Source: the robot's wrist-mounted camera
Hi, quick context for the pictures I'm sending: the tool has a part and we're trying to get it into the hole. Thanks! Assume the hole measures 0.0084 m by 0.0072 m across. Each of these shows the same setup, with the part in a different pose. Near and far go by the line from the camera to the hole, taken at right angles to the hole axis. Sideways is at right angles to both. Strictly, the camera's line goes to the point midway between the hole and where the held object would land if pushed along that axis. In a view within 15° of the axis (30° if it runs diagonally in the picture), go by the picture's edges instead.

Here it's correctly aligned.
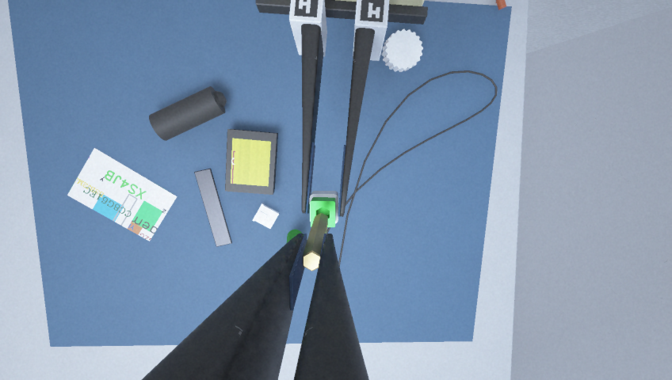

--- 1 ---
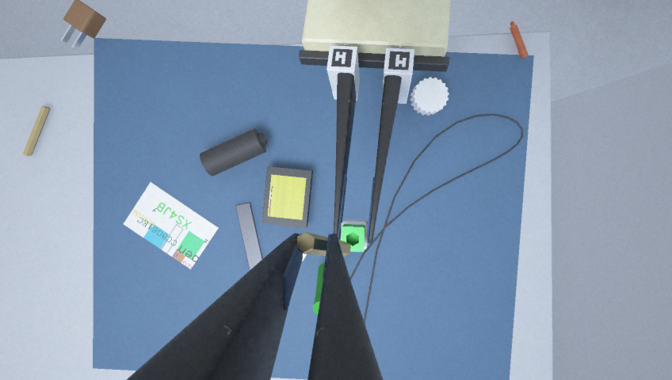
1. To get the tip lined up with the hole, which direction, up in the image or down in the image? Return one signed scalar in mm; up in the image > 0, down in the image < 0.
-1
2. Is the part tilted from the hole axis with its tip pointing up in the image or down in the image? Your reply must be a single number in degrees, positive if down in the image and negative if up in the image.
+14
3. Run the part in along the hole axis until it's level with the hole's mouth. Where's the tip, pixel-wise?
[348, 238]
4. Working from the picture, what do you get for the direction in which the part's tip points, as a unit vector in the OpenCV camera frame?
[0.28, 0.20, 0.94]
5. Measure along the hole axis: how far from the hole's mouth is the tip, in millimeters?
Hard to tell when looking along the axis: about 23 to 44 mm. A side view would settle it.

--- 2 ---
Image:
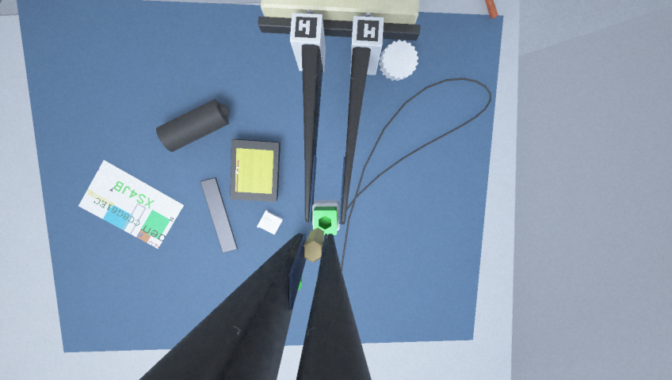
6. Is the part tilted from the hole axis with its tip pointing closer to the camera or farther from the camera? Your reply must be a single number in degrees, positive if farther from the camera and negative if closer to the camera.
+12
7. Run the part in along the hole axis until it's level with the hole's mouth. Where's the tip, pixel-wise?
[320, 222]
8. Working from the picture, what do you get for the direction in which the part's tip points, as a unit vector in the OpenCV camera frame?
[-0.02, 0.02, 1.00]
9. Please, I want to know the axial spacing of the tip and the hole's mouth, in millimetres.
23 mm

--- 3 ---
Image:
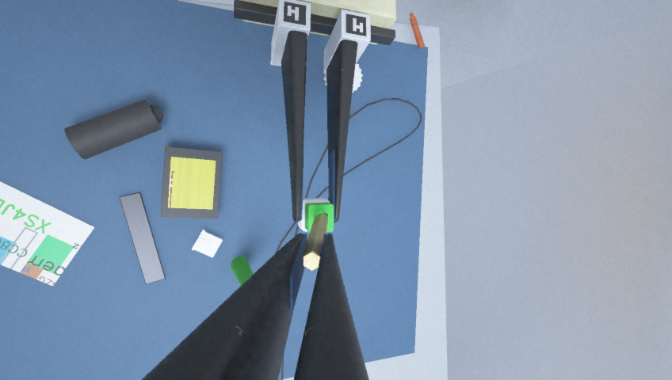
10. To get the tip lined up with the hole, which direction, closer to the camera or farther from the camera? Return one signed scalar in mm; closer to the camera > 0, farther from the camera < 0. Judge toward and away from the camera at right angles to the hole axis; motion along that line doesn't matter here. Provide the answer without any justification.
-1
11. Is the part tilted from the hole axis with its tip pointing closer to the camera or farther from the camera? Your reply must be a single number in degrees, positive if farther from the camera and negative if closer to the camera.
+12
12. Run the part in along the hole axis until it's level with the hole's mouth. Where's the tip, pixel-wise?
[318, 218]
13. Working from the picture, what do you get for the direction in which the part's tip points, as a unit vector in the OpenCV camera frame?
[0.02, -0.18, 0.98]
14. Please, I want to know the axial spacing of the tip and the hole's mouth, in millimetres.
6 mm

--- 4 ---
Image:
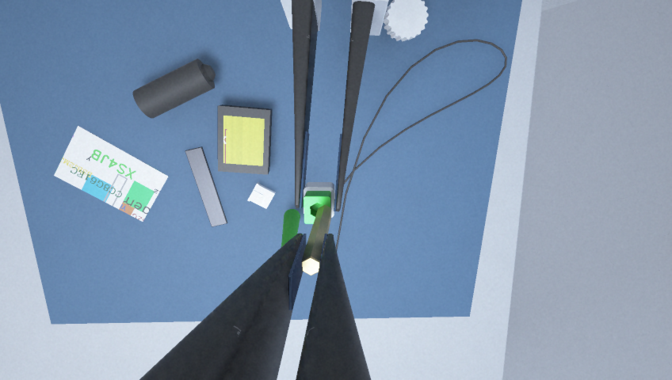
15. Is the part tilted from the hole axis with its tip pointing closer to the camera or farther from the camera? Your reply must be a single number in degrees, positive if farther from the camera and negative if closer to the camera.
-1
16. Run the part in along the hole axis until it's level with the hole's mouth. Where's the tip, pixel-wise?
[325, 211]
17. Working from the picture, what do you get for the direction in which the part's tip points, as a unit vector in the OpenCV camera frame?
[0.06, -0.29, 0.95]
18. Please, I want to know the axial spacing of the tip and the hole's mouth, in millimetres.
1 mm

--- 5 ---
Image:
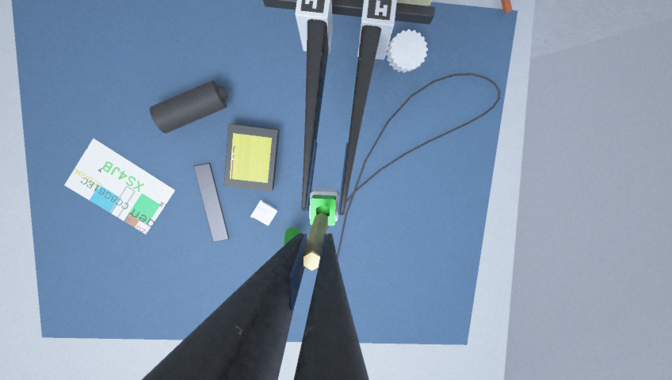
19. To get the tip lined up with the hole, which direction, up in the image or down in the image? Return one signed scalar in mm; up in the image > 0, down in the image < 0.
+2
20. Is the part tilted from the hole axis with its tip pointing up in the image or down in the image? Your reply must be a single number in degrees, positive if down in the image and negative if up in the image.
0
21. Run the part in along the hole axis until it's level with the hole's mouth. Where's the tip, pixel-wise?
[322, 215]
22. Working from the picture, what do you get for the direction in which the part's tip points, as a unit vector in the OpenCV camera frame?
[0.02, -0.18, 0.98]
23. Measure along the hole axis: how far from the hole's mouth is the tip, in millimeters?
Hard to tell when looking along the axis: about 4 to 24 mm. A side view would settle it.

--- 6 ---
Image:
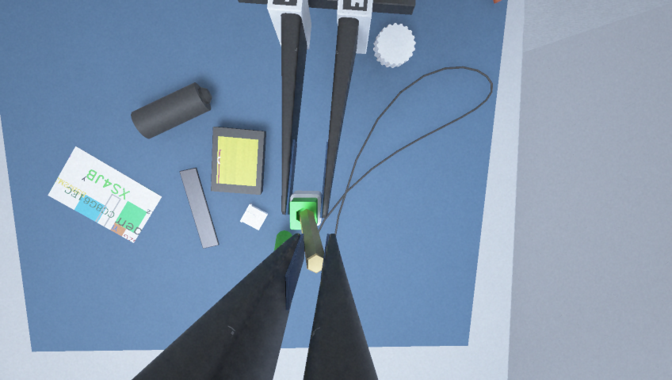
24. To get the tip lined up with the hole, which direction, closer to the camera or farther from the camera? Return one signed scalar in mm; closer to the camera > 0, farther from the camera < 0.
-1
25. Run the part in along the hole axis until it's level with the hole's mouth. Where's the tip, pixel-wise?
[306, 215]
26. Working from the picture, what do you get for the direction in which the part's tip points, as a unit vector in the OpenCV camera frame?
[-0.14, -0.24, 0.96]
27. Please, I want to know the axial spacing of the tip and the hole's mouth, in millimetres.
1 mm

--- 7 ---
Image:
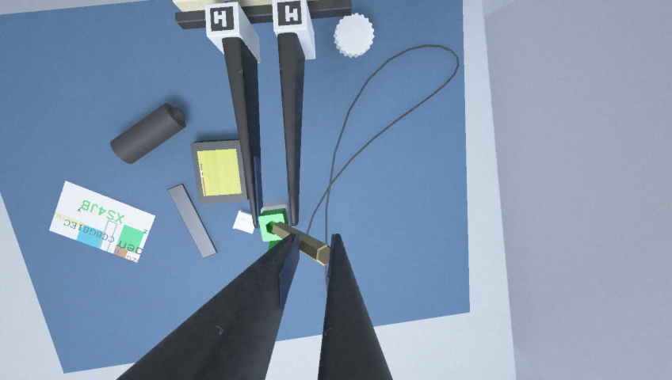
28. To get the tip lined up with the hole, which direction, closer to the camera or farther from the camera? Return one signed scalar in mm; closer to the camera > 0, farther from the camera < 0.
-7
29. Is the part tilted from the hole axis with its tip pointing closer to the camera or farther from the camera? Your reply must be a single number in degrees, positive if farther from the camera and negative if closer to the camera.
+21
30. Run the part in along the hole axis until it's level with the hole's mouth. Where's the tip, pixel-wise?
[283, 219]
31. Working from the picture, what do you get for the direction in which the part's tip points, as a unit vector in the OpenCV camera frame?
[-0.45, -0.08, 0.89]
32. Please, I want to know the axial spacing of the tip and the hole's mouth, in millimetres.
14 mm
